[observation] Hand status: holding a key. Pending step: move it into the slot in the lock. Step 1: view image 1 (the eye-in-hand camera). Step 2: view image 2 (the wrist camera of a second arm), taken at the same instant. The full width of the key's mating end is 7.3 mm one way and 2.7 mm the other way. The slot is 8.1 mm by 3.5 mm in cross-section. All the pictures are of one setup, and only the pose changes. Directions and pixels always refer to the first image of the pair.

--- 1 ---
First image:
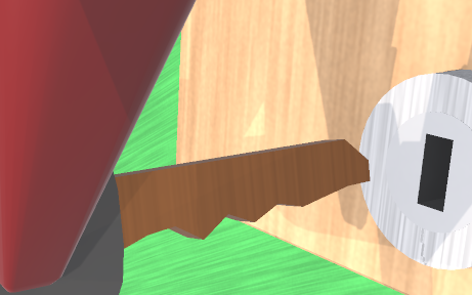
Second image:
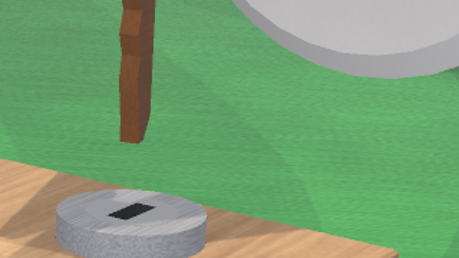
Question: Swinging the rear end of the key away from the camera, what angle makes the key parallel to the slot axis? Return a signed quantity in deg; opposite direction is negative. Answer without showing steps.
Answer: 0.0

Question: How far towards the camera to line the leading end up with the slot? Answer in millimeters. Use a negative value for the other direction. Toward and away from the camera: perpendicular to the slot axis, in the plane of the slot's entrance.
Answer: 0.8

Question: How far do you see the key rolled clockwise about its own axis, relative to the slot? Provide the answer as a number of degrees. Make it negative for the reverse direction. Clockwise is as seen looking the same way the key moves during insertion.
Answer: -13.5

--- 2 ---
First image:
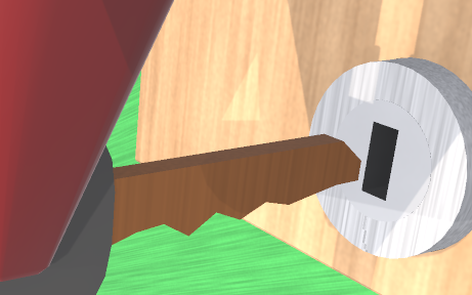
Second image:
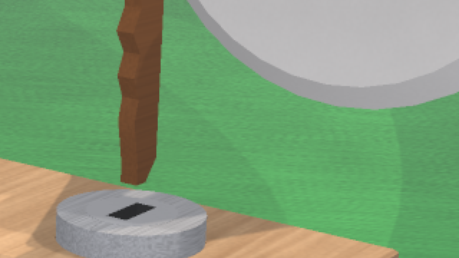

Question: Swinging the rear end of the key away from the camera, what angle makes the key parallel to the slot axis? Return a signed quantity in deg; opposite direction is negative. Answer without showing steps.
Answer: 0.0

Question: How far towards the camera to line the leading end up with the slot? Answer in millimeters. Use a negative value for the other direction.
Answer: 0.0

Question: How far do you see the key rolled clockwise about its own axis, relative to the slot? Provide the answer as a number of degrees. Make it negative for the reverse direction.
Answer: 0.0

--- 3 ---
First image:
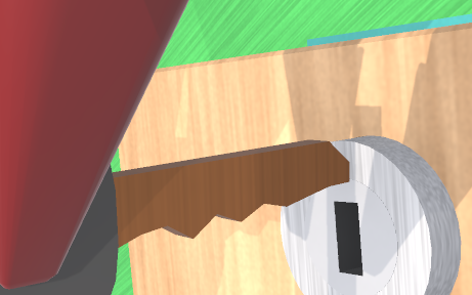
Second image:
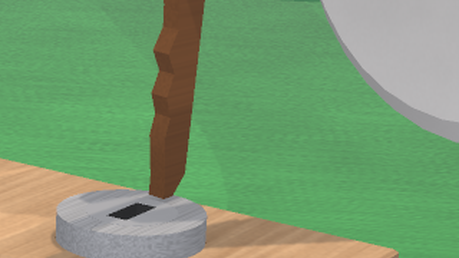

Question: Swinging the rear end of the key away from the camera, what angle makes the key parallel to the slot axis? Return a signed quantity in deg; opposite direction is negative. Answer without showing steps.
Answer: 3.5

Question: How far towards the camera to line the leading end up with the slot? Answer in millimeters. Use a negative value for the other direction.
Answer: -1.5

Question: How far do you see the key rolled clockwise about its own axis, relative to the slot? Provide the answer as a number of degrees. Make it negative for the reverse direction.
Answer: 4.6

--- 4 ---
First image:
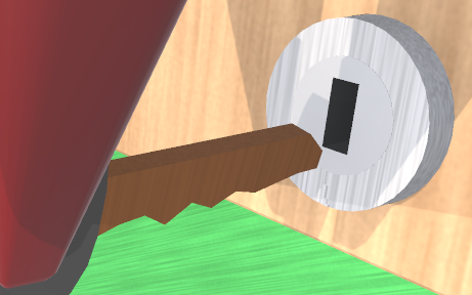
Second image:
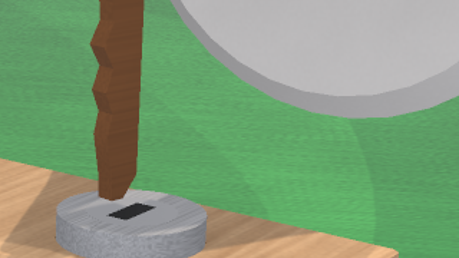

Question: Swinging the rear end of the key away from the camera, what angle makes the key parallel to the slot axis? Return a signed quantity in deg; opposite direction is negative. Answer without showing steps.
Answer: 0.0

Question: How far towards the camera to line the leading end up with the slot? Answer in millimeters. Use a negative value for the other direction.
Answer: 2.6

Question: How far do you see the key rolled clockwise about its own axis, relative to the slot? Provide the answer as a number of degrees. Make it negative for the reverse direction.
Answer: 10.8
